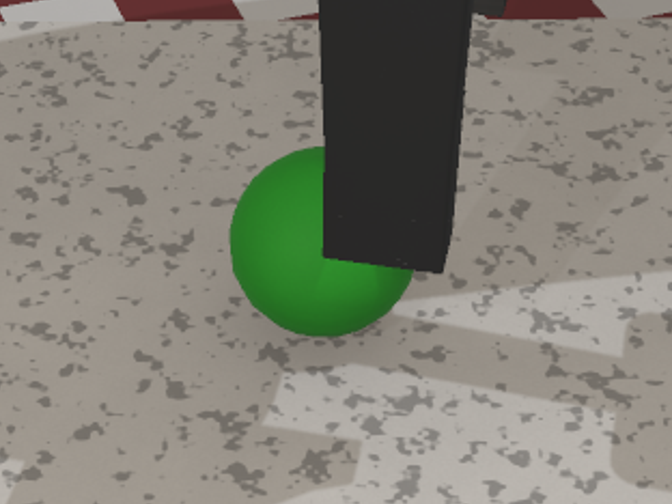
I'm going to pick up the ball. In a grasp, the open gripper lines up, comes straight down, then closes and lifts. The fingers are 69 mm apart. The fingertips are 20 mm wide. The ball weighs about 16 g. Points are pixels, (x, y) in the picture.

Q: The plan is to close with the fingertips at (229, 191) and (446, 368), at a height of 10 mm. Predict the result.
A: It's held firmly, and lifts cleanly.
